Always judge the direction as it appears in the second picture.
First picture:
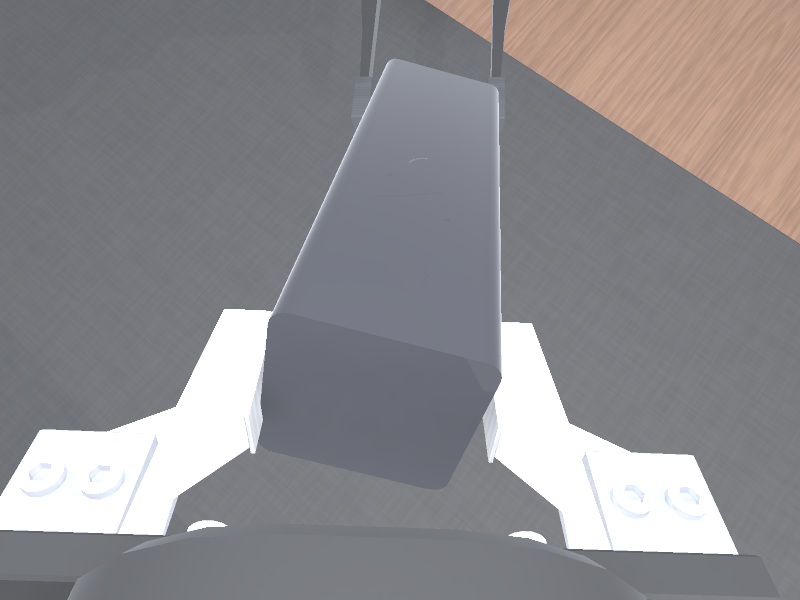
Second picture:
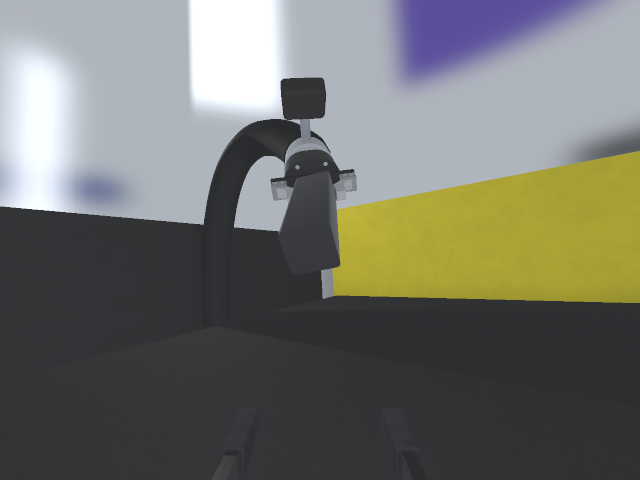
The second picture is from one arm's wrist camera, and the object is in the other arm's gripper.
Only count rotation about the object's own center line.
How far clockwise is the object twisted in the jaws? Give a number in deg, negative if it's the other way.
-9
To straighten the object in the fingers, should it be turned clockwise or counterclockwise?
clockwise
